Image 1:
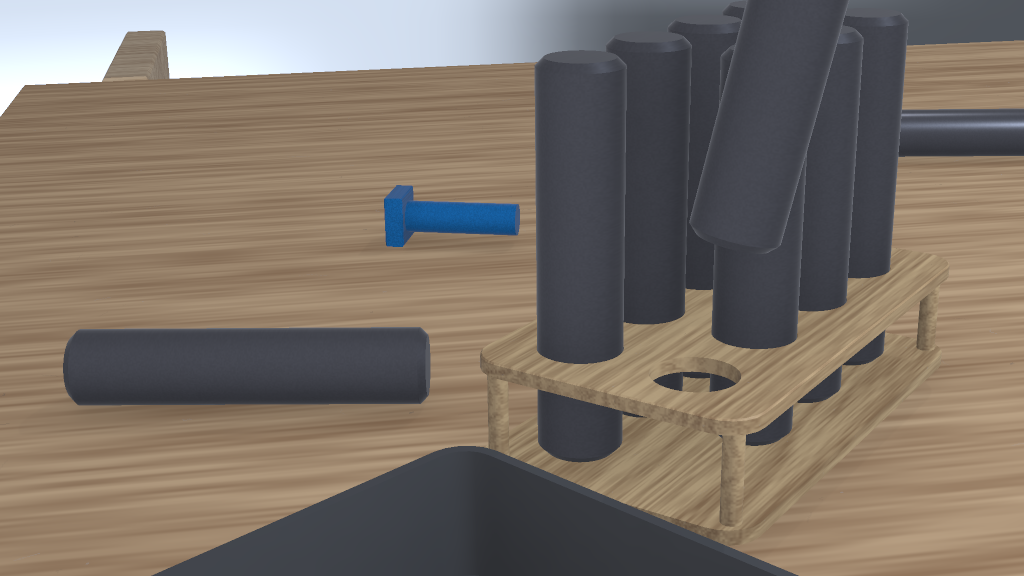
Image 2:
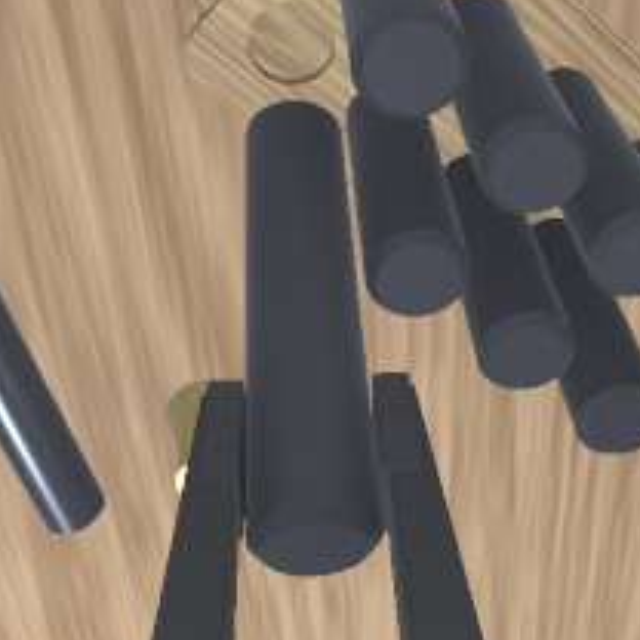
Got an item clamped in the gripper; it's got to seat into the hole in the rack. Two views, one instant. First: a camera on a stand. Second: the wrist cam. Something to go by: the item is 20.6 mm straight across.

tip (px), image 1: (732, 241)
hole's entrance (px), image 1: (694, 374)
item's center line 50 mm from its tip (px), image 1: (792, 17)
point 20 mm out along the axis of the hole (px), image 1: (697, 291)
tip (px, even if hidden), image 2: (293, 132)
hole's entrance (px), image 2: (291, 44)
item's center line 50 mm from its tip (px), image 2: (303, 311)
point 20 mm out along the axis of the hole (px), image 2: (292, 78)
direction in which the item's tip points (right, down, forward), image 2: [-0.10, -0.71, 0.69]
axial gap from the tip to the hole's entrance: 31 mm
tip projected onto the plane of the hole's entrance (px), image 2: (292, 74)
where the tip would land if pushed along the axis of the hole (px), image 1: (727, 372)
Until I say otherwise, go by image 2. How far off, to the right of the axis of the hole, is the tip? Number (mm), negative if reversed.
0
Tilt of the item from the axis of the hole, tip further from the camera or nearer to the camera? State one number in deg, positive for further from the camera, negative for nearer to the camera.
-13
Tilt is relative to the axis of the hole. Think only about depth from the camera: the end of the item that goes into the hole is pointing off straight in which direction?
Toward the camera
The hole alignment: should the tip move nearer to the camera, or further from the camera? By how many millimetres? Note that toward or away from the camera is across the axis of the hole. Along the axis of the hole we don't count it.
nearer, 8 mm
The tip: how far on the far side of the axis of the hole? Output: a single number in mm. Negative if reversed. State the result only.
8
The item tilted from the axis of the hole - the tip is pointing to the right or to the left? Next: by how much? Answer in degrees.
left, 1°
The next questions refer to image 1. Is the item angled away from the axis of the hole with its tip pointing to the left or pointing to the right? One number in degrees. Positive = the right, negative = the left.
-13
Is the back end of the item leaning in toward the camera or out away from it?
away
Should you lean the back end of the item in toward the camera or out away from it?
toward
